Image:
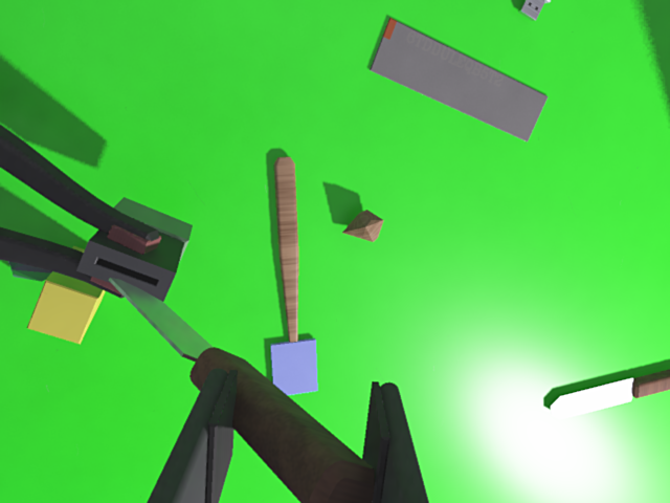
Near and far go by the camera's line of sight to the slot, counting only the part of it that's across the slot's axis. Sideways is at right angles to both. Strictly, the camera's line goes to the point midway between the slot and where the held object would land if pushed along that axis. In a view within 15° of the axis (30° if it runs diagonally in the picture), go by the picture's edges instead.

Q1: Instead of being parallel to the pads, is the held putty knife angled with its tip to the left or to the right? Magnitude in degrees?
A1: Left, 36 degrees
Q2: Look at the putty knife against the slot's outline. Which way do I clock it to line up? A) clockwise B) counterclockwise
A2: B
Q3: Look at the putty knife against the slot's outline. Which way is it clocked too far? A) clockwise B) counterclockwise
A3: A
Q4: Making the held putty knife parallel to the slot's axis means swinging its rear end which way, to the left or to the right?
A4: Left
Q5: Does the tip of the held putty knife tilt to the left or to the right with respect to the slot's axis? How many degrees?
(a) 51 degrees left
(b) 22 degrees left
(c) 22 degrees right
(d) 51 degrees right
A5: b
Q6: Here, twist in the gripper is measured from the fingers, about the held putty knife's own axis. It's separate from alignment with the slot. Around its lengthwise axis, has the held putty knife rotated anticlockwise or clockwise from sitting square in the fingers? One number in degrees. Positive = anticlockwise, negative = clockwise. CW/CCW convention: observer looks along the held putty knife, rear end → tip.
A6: -31
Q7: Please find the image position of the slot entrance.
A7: [127, 272]
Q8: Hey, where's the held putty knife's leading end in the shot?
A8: [130, 285]
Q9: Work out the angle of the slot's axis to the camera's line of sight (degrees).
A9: 21 degrees
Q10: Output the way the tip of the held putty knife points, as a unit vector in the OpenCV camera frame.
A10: [-0.60, -0.25, 0.76]
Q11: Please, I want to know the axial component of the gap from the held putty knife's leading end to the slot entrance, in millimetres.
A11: 12 mm
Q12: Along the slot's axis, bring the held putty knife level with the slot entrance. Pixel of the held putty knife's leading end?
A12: [135, 274]
